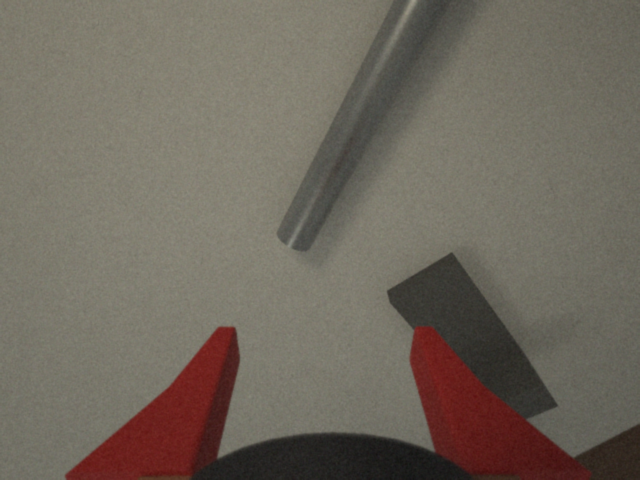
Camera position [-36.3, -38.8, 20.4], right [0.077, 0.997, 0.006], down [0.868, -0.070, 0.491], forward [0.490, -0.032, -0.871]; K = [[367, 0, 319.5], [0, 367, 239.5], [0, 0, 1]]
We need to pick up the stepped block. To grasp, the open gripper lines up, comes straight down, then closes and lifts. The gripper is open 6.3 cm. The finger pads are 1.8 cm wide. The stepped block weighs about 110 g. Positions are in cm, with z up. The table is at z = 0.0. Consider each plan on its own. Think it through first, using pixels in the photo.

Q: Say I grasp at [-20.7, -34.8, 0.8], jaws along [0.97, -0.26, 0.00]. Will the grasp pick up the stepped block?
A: Open fingertips: [383, 328] and [409, 254]
Their height above the table: 0.8 cm
Way in: clear.
The fingers overlap it by 0.5 cm from their tips.
They meet a corner or a slope.
That's too steep for friction to hold.
Answer: No.

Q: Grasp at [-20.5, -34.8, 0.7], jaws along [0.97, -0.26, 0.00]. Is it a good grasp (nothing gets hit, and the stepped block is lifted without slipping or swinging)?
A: Open fingertips: [382, 330] and [409, 256]
Their height above the table: 0.7 cm
Way in: clear.
The fingers overlap it by 0.6 cm from their tips.
They meet a corner or a slope.
That's too steep for friction to hold.
Answer: No.

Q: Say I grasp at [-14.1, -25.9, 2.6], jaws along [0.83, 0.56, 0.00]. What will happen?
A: Open fingertips: [505, 351] and [541, 399]
Their height above the table: 2.6 cm
Way in: clear.
The fingers overlap it by 2.0 cm from their tips.
Width at the pads: 2.7 cm
Once gripped, the pads press on it head-on.
Weight: about 110 g
Center of mass: [477, 352], 3.5 cm horizontally from the middle of where it's gripped
The pads can hold that.
Answer: It's held firmly, and lifts cleanly.

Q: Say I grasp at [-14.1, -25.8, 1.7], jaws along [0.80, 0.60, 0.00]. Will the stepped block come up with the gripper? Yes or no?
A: Open fingertips: [498, 342] and [537, 387]
Their height above the table: 1.7 cm
Way in: clear.
The fingers overlap it by 2.8 cm from their tips.
Width at the pads: 2.8 cm
Once gripped, the pads press on it head-on.
Weight: about 110 g
Center of mass: [477, 352], 3.5 cm horizontally from the middle of where it's gripped
The pads can hold that.
Answer: Yes

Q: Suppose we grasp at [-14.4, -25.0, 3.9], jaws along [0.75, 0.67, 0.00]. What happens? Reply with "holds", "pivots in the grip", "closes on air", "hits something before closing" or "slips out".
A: Open fingertips: [523, 365] and [571, 408]
Their height above the table: 3.9 cm
Way in: clear.
The fingers overlap it by 0.7 cm from their tips.
Width at the pads: 2.9 cm
Once gripped, the pads press on it about 5° from head-on.
Weight: about 110 g
Center of mass: [477, 352], 3.5 cm horizontally from the middle of where it's gripped
The pads can hold that.
Answer: holds
